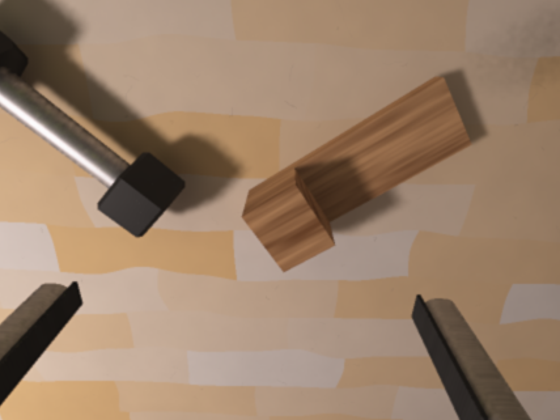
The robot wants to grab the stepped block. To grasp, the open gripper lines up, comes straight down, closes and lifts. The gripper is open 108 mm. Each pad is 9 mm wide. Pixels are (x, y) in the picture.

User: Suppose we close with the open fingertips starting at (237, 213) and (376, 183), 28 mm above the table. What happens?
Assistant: It's held firmly, and lifts cleanly.
